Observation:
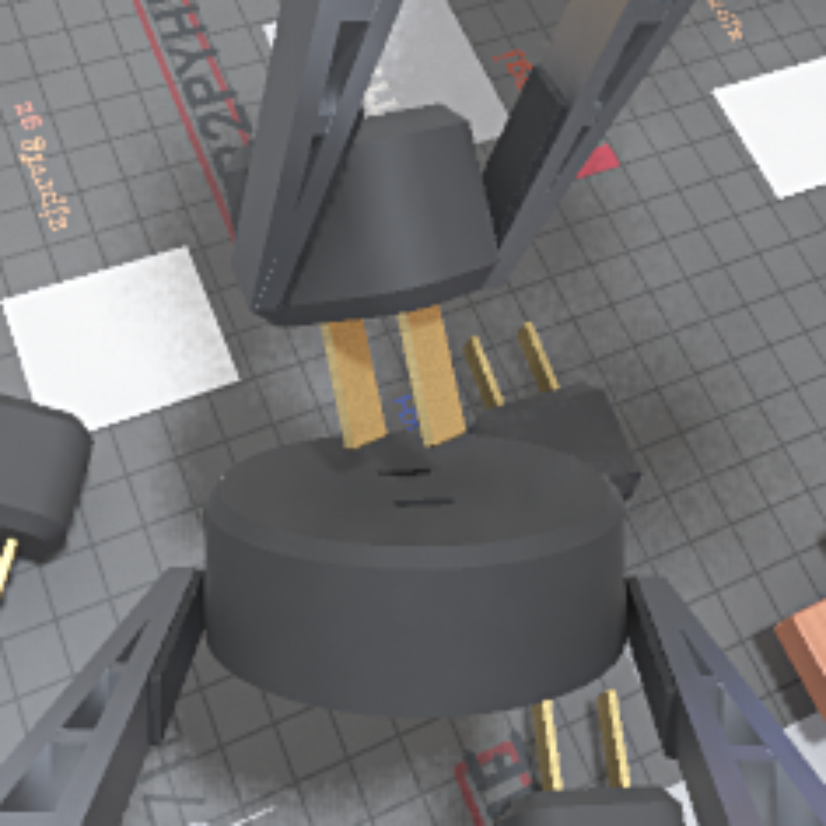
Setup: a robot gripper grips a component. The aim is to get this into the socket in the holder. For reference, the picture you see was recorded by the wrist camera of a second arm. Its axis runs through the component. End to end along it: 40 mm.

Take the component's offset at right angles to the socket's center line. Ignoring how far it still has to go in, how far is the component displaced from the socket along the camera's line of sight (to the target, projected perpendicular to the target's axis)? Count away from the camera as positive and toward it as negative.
-4 mm
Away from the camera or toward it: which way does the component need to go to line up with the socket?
away
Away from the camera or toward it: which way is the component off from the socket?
toward
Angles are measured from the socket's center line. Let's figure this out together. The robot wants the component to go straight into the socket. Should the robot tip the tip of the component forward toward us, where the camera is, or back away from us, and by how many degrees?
Back away from us, 4 degrees.
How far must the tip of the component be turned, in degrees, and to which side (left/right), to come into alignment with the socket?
11 degrees, left
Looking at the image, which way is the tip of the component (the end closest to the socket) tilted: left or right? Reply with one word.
right
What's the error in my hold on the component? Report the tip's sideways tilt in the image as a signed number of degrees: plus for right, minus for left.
11°
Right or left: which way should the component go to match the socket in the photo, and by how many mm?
Right, 1 mm
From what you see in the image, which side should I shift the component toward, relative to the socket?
The right
